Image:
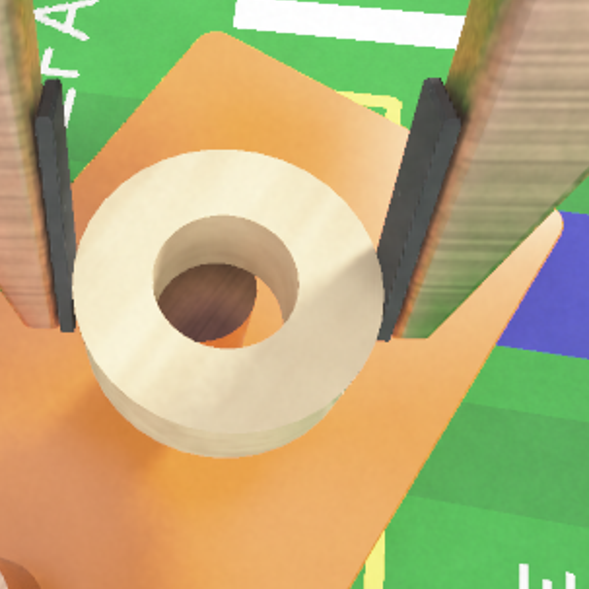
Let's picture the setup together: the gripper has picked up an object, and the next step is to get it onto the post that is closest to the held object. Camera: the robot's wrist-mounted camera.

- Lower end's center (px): (217, 321)

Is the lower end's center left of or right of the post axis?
Right

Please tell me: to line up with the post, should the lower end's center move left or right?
Left
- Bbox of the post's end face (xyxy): [138, 233, 256, 341]
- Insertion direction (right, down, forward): [0.08, 0.43, 0.90]
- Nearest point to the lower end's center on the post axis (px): (197, 284)

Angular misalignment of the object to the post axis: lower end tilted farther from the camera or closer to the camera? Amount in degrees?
Closer, 1°
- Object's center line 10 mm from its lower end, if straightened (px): (223, 292)
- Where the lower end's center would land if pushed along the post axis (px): (217, 322)
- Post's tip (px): (197, 285)

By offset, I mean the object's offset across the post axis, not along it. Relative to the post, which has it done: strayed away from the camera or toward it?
toward

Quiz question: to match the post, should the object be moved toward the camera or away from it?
Away from it
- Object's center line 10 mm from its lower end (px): (222, 291)

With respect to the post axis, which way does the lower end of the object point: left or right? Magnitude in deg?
0°
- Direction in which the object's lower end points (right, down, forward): [0.08, 0.44, 0.90]
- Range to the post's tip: 10.3 cm
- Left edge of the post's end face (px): (139, 276)
